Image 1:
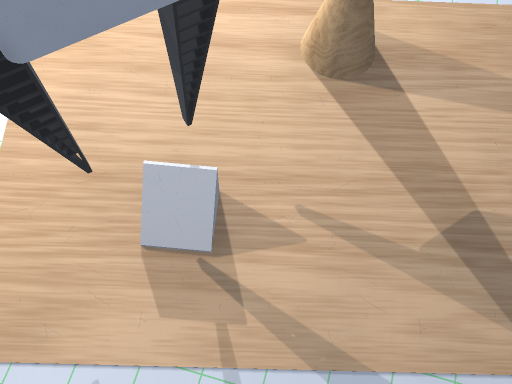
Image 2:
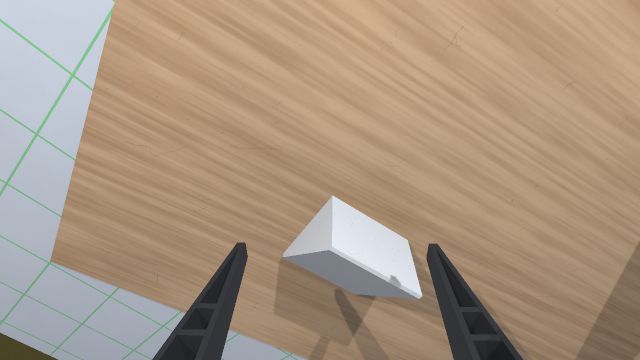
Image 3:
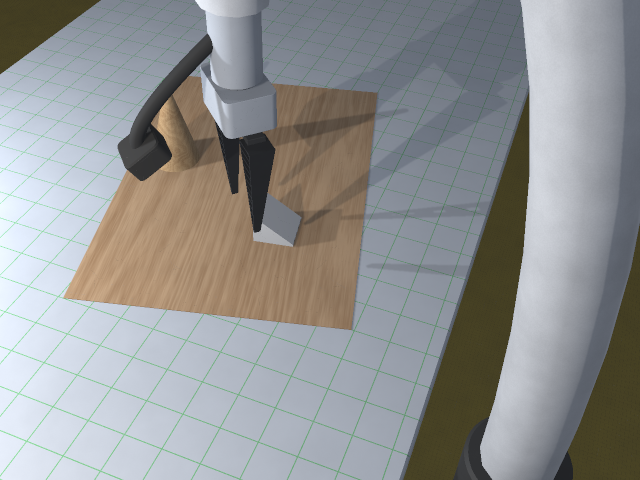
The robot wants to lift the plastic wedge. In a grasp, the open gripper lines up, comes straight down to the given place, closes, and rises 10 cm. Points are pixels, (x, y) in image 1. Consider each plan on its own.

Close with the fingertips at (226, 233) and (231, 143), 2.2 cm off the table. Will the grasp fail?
Yes

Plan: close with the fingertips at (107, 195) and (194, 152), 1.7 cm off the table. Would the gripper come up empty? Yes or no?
Yes

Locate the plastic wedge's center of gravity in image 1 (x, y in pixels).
(180, 201)
